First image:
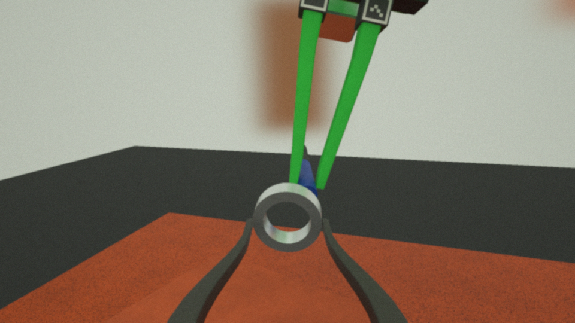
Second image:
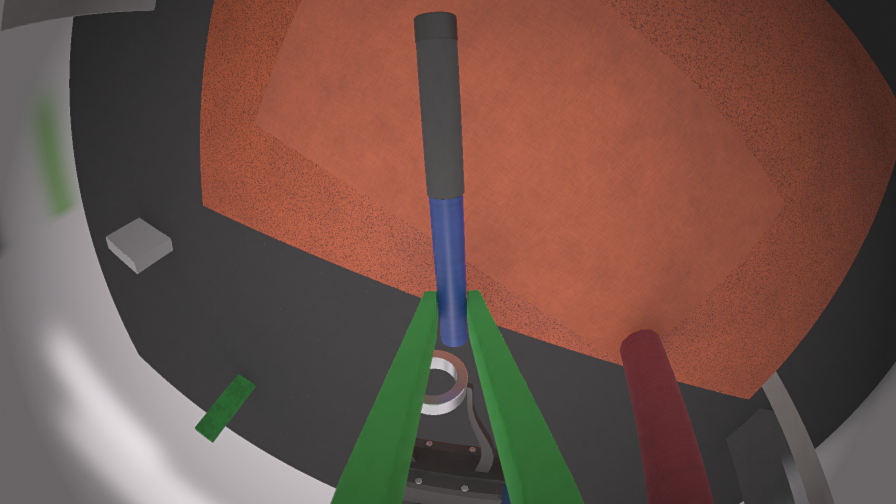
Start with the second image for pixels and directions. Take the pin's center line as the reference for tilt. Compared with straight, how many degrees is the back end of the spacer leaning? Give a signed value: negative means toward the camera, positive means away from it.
+7.1°
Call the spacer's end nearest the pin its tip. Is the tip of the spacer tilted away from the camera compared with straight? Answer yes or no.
no
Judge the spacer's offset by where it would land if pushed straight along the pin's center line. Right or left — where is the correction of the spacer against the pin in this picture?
Right
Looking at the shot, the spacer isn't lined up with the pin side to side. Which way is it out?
Left
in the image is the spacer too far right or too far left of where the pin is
too far left
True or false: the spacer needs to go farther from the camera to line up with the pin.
False
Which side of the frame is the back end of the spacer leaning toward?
Left
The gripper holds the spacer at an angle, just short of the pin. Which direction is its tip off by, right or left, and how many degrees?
Right, 2.5 degrees
